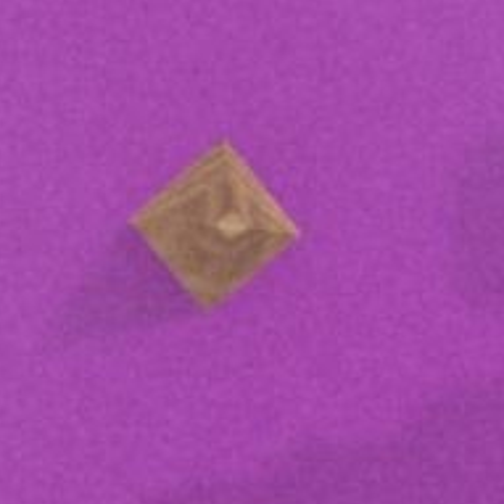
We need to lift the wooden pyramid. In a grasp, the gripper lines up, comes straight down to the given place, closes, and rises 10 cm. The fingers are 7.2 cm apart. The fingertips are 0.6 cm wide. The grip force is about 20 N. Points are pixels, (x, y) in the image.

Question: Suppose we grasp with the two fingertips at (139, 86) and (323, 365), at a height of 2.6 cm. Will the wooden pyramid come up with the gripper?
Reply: Yes
